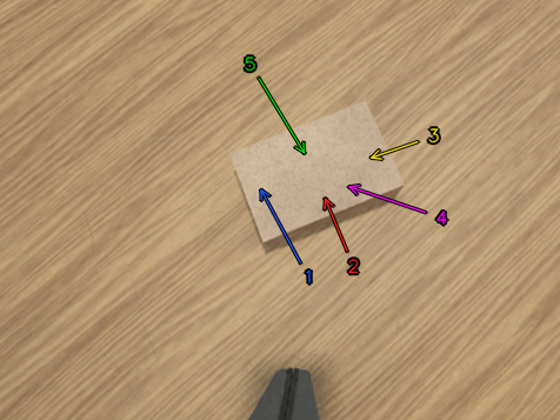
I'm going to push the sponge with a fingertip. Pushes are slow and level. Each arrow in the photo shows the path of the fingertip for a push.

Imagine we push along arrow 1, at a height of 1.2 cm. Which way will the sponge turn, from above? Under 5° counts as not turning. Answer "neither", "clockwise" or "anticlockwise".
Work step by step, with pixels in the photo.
The push goes from (300, 263) to (261, 189).
In the photo, it goes mostly up.
The center of mass is at (317, 174).
The push's line passes left of the center of mass.
Pushing up, left of the center of mass, turns it clockwise.
Answer: clockwise
